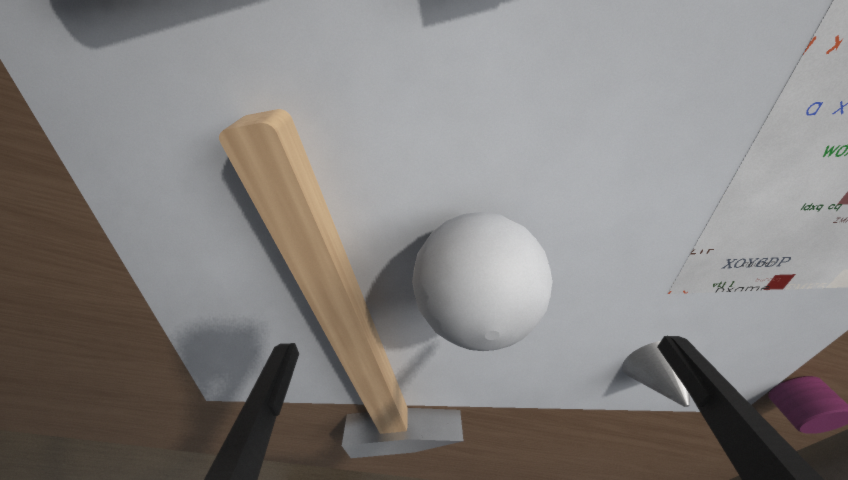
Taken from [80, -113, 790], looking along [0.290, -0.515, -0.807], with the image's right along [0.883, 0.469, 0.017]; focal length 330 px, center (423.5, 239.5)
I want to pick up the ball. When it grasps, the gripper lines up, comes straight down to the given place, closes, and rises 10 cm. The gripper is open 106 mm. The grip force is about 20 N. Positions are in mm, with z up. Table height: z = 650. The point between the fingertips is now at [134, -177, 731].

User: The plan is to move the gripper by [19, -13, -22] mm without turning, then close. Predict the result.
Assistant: It slips out as the fingers close.

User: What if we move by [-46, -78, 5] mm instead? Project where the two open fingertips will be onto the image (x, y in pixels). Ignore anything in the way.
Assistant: [108, 442] and [403, 436]

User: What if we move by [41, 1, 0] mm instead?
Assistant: [425, 380] and [748, 374]

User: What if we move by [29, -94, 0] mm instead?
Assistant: [305, 476] and [532, 471]

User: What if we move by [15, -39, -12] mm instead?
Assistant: [318, 386] and [584, 381]
